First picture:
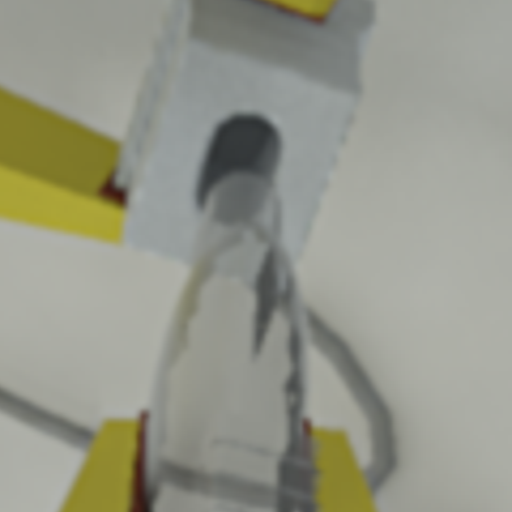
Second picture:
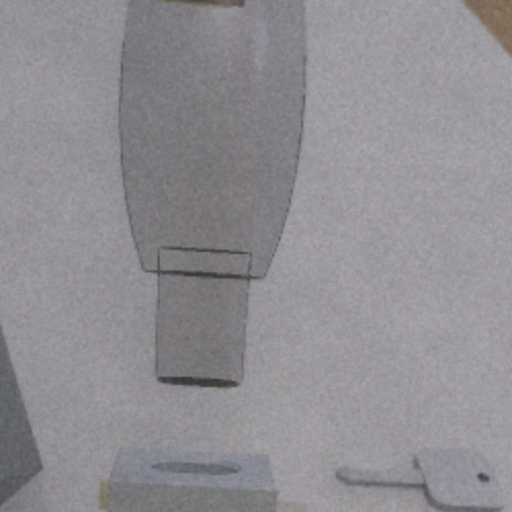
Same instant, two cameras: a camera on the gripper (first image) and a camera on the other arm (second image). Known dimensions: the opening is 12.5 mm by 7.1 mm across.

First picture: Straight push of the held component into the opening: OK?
Yes. It's lined up and straight, so slide it straight in.
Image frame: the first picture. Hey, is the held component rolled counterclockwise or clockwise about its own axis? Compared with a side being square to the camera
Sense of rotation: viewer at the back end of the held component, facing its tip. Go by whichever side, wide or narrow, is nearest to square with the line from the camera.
clockwise
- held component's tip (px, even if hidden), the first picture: (235, 228)
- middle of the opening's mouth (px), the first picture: (238, 172)
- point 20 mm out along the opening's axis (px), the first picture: (233, 269)
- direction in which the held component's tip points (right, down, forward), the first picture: [0.02, -0.61, 0.79]
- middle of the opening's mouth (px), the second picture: (194, 465)
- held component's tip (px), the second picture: (198, 381)
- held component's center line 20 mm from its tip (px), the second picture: (206, 225)
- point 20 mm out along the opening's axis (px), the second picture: (201, 320)
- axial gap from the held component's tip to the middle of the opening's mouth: 12 mm
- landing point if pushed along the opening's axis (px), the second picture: (194, 465)
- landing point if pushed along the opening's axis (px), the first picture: (238, 173)
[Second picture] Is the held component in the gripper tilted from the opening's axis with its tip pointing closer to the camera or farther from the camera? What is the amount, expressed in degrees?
0°
